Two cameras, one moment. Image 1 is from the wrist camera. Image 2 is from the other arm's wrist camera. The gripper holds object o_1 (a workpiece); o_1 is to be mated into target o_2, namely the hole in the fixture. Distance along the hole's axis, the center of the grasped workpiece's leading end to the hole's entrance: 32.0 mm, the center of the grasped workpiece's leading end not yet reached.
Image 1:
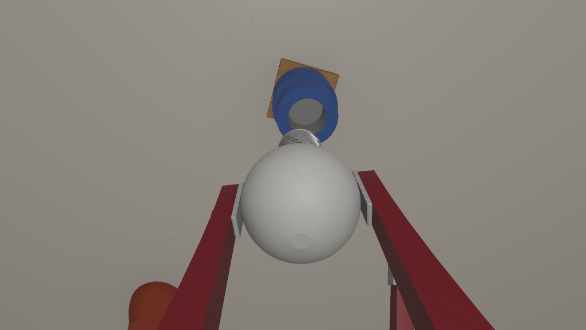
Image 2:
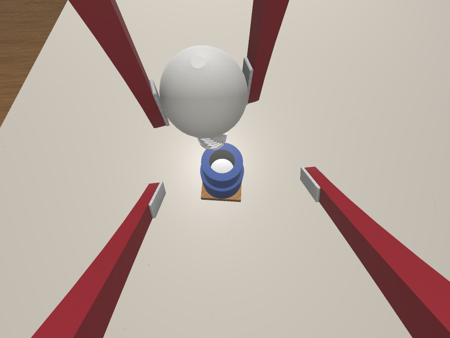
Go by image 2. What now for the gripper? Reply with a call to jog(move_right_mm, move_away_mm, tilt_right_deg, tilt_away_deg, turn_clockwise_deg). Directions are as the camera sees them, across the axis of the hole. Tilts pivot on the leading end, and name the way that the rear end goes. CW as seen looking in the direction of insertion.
jog(4.6, 1.2, 2, 3, 0)
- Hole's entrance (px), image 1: (307, 117)
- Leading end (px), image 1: (299, 148)
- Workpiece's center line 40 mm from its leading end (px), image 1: (300, 226)
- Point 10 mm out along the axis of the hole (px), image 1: (309, 125)
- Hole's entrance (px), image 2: (222, 161)
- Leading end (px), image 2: (212, 136)
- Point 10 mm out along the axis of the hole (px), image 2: (222, 154)
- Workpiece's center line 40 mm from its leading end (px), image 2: (200, 75)
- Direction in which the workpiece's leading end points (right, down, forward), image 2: [0.03, 0.30, 0.95]
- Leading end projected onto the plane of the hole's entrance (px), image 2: (214, 163)
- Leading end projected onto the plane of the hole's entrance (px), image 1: (295, 118)
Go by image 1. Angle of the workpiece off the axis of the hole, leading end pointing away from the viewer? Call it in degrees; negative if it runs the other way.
-2
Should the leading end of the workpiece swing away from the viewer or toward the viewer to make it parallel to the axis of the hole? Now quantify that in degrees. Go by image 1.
Away, 2 degrees
